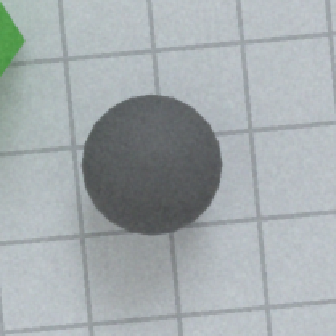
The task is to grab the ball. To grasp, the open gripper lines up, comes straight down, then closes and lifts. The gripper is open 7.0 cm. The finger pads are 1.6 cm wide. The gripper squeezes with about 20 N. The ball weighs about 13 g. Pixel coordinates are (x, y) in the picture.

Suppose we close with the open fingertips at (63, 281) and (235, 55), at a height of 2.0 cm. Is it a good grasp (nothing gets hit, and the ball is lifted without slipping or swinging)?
Yes.
